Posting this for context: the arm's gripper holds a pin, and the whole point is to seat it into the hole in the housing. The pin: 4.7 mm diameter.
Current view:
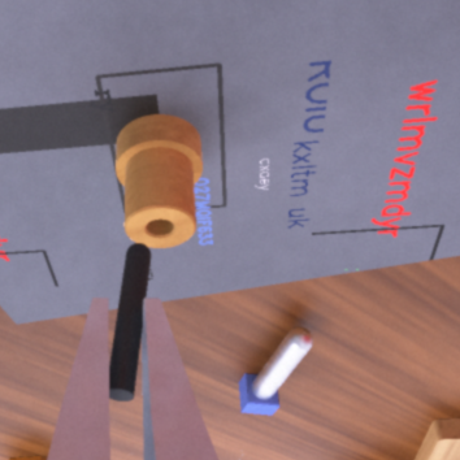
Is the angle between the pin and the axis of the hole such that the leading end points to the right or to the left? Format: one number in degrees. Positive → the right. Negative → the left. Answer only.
6.3
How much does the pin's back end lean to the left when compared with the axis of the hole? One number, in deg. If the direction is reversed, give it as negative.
6.3
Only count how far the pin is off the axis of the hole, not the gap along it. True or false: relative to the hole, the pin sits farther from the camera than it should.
False
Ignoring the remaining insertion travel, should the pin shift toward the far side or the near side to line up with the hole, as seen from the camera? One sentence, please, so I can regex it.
It should shift toward the far side.
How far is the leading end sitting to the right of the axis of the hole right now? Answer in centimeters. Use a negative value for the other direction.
-0.39
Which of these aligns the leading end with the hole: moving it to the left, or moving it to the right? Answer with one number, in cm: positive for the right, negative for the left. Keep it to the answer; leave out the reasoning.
0.39
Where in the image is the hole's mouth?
[160, 228]
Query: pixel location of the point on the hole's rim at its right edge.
[174, 228]
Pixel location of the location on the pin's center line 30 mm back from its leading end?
[119, 392]
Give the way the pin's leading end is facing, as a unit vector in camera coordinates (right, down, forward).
[0.15, -0.79, 0.60]
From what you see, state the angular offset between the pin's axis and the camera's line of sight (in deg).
54.3°
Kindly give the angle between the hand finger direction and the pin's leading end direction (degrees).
7.9°
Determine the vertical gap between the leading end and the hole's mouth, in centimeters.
0.79 cm
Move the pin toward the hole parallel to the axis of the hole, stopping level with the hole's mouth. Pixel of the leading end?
[139, 212]
